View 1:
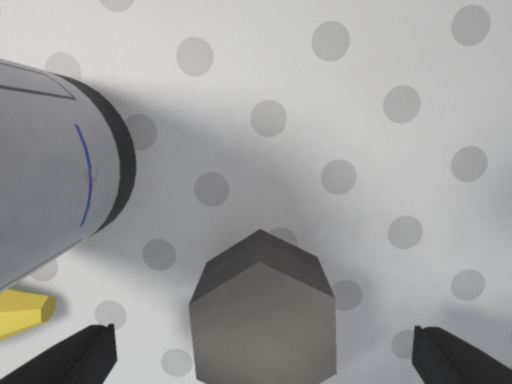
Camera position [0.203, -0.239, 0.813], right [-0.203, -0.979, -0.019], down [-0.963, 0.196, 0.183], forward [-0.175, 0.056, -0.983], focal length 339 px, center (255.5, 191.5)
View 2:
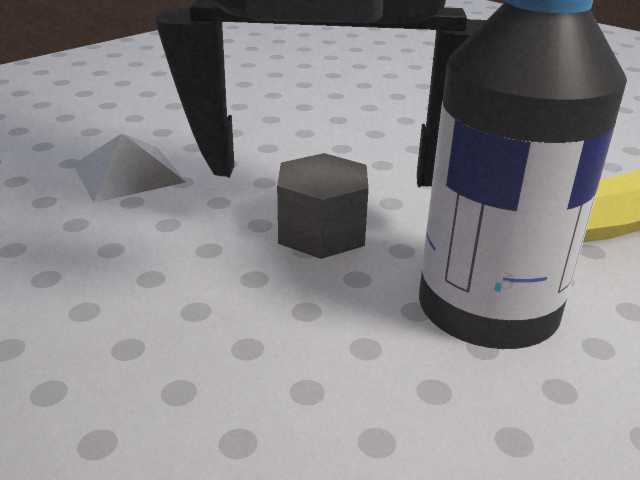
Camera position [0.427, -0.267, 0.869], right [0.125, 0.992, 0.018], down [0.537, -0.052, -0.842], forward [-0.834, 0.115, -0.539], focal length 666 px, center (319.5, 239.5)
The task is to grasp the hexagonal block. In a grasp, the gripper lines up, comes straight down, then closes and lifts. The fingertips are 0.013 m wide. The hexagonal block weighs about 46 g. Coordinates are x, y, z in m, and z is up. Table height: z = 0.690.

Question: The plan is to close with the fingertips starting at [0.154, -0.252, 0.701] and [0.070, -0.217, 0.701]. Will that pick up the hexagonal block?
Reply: No
